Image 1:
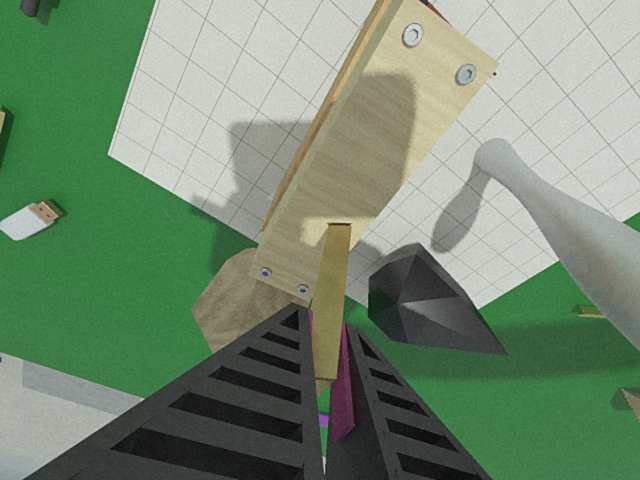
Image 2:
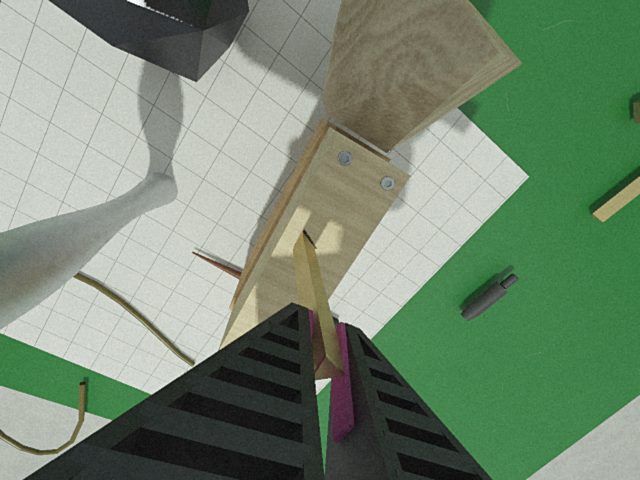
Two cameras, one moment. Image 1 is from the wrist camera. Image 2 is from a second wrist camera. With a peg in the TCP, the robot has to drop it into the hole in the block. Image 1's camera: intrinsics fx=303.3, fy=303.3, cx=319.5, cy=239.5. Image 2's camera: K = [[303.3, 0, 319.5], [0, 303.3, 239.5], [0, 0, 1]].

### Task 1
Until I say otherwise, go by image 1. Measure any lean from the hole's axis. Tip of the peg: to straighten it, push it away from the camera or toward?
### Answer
Toward
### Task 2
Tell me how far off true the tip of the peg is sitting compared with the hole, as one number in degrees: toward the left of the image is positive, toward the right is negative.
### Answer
-4°
